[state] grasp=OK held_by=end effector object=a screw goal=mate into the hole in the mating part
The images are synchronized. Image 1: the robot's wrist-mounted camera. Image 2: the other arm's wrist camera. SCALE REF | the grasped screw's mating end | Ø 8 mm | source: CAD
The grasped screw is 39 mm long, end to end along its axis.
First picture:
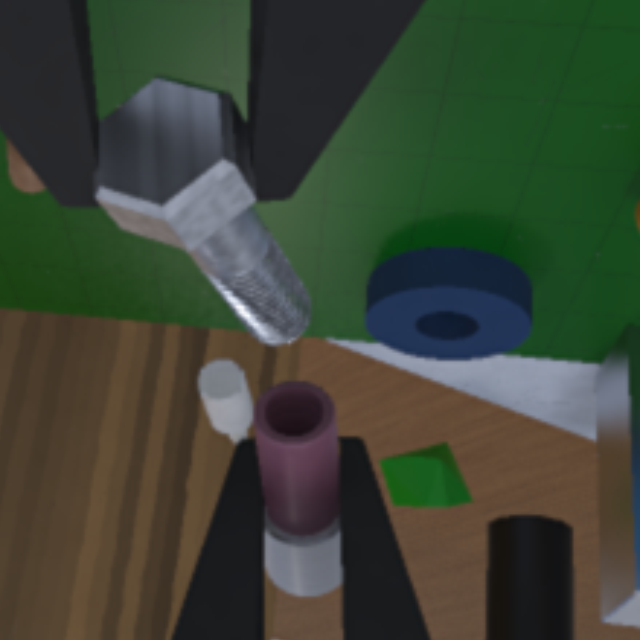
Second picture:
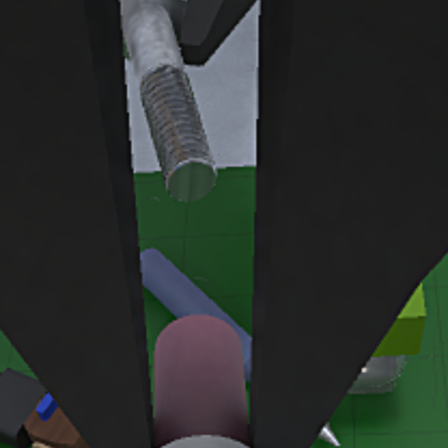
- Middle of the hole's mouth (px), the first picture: (294, 411)
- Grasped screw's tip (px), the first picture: (279, 313)
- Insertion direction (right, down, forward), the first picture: [0.12, 0.64, 0.76]
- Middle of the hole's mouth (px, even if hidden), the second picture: (198, 350)
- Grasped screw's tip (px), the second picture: (191, 182)
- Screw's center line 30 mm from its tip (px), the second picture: (150, 38)
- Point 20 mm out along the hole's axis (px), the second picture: (194, 265)
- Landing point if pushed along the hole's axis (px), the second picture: (197, 300)
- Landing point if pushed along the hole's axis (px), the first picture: (293, 457)
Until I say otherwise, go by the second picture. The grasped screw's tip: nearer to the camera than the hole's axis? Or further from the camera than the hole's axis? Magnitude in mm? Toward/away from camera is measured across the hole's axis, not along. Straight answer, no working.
Nearer, 8 mm
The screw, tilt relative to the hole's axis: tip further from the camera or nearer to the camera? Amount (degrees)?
Further, 18 degrees
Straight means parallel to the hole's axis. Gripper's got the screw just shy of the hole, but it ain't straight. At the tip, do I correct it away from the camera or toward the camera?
Toward
